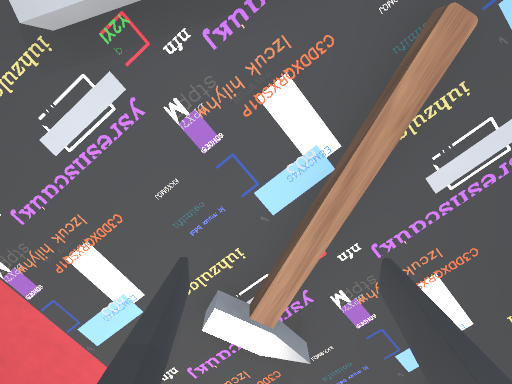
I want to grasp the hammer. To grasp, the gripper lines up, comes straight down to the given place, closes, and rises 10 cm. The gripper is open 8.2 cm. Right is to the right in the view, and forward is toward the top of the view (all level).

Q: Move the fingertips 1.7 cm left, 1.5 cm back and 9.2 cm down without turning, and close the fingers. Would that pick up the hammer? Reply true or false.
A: false
